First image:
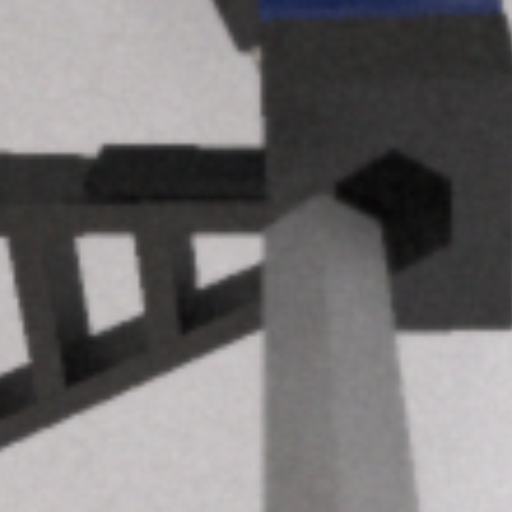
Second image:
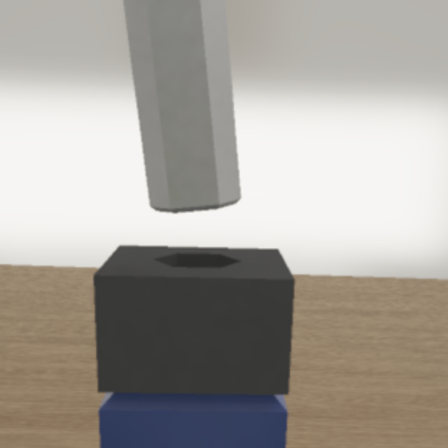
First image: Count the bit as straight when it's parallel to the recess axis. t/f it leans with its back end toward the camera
true
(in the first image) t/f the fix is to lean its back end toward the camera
false
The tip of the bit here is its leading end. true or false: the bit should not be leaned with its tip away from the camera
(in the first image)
true
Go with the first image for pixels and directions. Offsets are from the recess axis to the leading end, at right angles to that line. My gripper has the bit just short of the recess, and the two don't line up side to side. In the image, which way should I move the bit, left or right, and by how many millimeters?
Right, 5.0 mm
